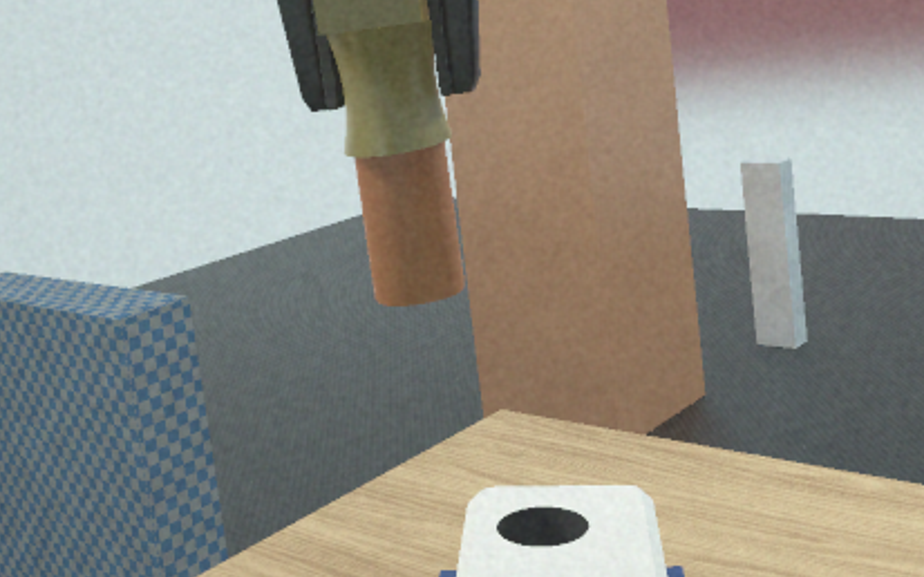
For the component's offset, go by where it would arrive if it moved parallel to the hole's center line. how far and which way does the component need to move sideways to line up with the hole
15 mm right

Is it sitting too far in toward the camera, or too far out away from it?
Too far out away from it

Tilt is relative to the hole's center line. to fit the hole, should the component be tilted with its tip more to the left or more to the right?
left
